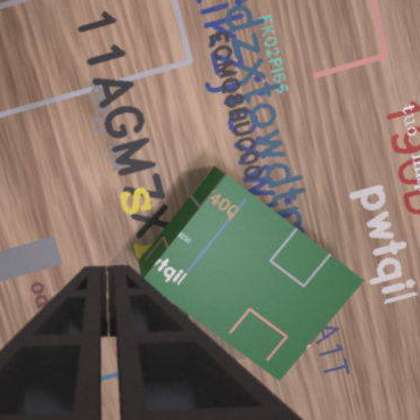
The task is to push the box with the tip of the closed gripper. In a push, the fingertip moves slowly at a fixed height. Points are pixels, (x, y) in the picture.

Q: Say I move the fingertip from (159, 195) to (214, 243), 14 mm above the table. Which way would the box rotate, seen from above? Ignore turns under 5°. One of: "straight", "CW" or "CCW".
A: straight
